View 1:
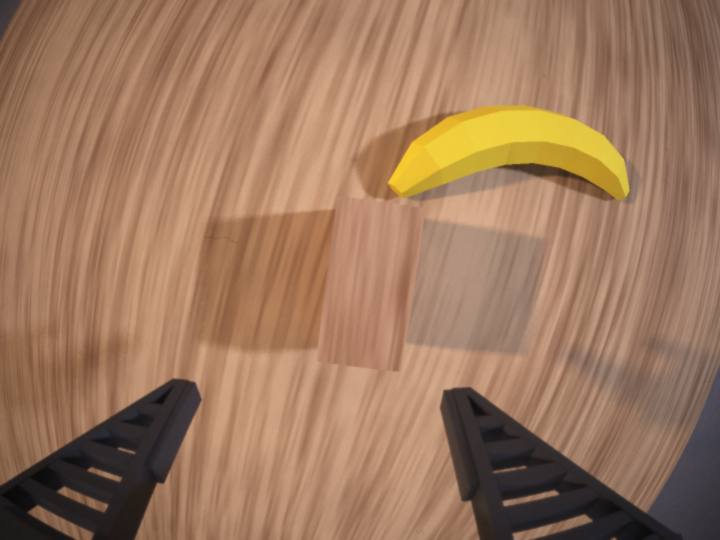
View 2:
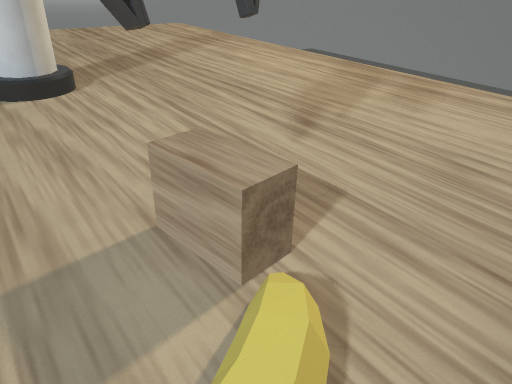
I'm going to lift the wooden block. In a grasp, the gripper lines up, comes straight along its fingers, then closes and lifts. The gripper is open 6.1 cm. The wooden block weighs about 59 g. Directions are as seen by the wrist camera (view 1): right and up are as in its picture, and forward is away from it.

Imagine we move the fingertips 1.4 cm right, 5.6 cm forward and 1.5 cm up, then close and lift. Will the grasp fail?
No.
